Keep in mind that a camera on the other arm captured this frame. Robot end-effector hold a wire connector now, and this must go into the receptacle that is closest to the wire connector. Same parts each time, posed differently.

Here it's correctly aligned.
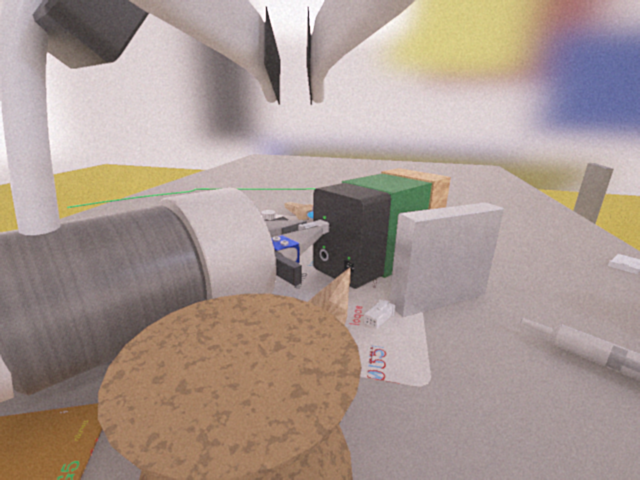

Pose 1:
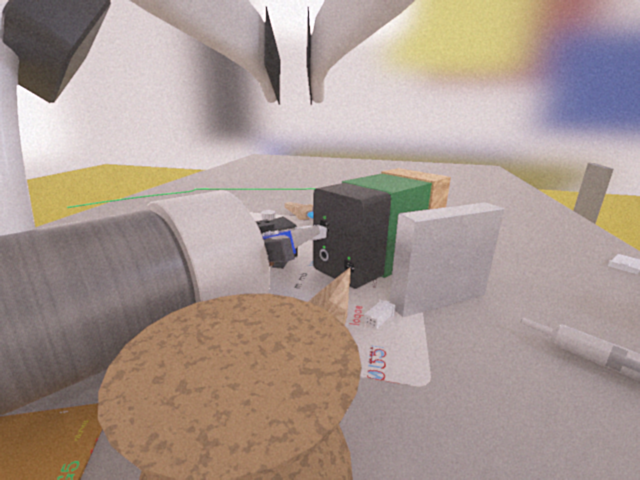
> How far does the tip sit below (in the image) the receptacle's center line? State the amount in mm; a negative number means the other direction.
3
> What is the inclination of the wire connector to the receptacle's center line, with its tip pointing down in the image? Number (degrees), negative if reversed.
6
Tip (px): (321, 231)
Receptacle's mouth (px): (324, 225)
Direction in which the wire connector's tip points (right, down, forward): [0.72, -0.14, 0.68]

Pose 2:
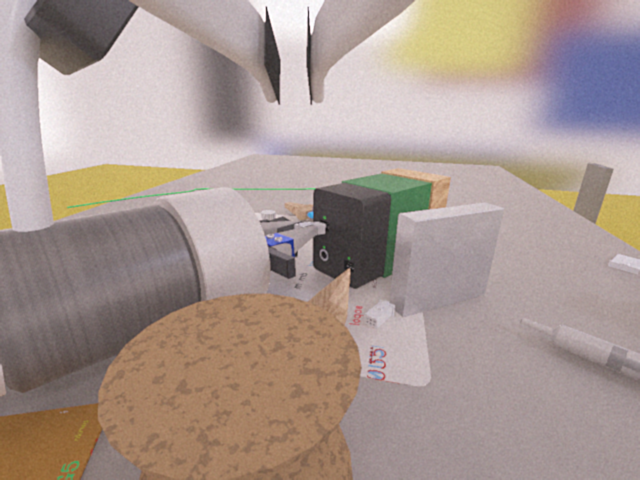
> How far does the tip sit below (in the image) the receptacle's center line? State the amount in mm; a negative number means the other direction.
1
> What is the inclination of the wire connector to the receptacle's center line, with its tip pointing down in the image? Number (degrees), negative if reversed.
7
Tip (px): (321, 227)
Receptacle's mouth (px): (324, 225)
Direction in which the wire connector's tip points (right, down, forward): [0.78, -0.13, 0.62]
